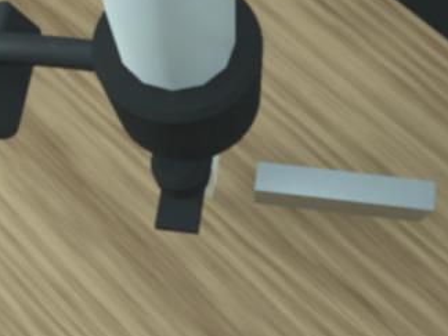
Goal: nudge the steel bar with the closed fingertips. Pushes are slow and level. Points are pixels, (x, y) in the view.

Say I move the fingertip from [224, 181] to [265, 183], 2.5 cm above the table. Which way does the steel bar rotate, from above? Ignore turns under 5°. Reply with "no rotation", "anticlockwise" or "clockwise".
no rotation

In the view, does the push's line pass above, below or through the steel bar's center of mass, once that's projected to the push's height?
Through it

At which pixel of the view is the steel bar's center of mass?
[341, 192]
